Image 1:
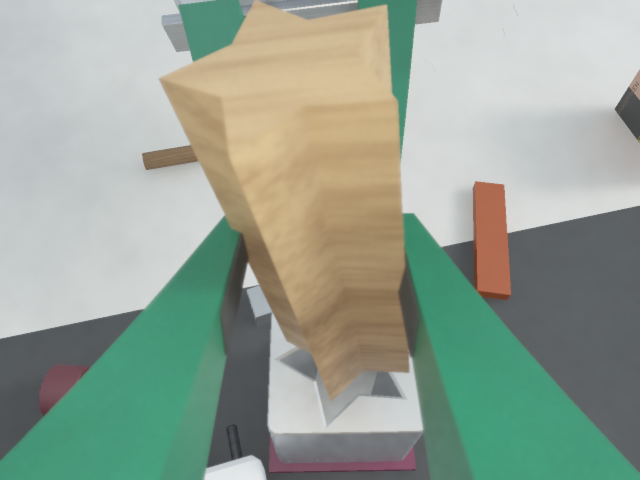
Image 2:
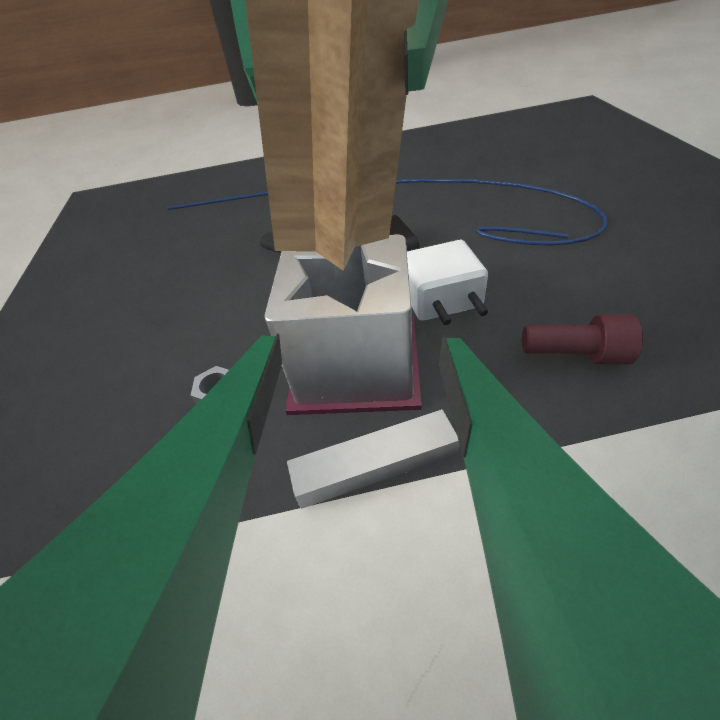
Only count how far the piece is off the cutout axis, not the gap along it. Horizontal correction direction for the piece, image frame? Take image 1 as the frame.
left
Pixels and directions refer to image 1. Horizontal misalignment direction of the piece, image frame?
right
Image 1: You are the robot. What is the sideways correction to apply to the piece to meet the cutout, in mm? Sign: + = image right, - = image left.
-1 mm
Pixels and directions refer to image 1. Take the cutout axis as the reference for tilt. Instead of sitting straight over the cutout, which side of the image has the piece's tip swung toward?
Right
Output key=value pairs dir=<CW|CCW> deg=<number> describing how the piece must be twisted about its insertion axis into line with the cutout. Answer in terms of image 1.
dir=CCW deg=2
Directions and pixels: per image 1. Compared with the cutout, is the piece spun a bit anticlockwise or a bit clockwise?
clockwise
